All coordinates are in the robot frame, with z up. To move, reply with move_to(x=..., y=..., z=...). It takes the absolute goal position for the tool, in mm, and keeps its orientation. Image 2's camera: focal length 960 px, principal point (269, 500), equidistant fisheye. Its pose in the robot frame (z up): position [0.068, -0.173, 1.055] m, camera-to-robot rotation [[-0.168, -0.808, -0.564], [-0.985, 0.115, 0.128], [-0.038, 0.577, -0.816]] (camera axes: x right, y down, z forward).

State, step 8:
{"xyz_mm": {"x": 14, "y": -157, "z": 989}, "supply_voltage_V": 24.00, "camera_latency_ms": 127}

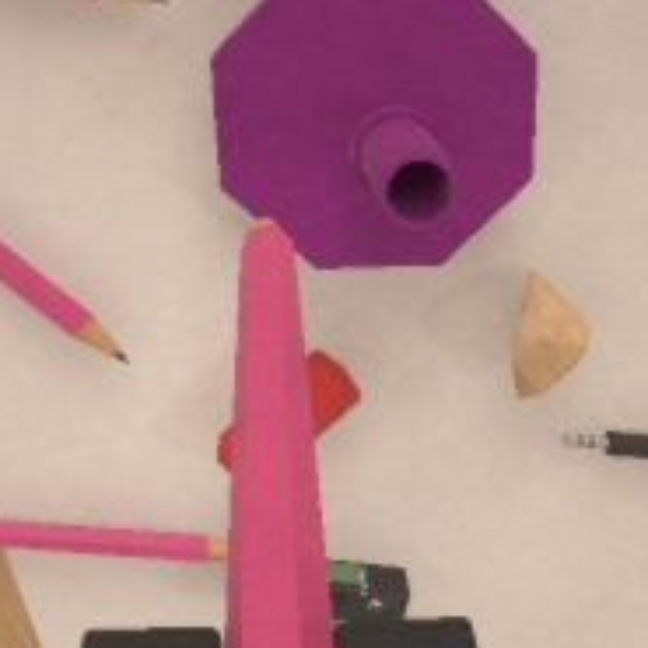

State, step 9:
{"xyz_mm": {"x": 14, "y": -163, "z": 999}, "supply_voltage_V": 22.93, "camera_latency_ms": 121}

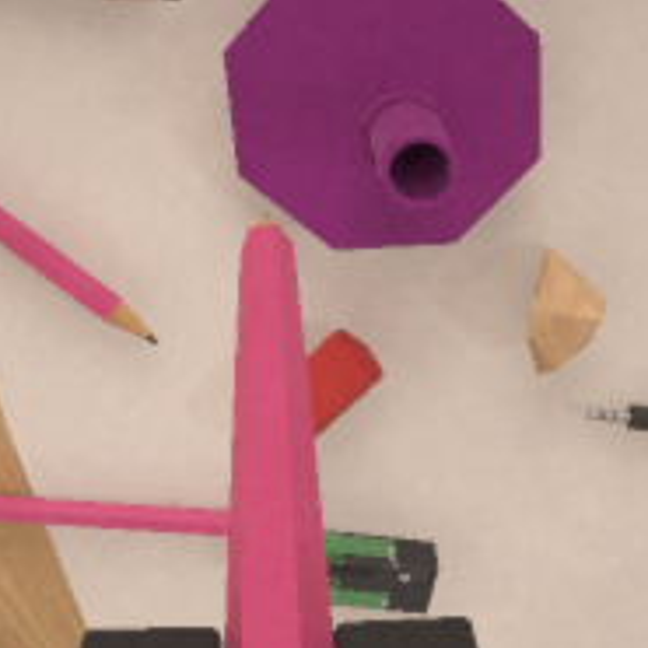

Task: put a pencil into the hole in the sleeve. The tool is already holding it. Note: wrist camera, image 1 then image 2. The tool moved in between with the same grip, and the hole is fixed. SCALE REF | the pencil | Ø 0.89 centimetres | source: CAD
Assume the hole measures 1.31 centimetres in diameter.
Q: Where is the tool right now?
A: {"x": 14, "y": -163, "z": 999}
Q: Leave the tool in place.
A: move_to(x=14, y=-163, z=999)
